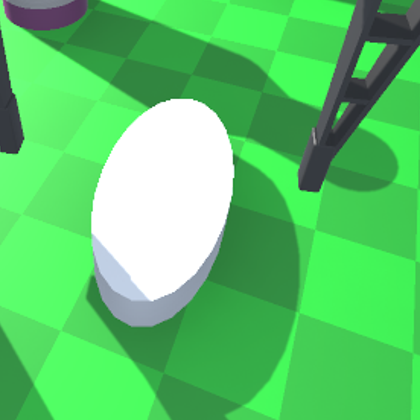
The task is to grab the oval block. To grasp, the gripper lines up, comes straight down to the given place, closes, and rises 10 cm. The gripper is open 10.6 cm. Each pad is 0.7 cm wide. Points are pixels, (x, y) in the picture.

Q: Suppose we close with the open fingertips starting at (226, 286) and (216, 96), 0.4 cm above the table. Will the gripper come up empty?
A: Yes.
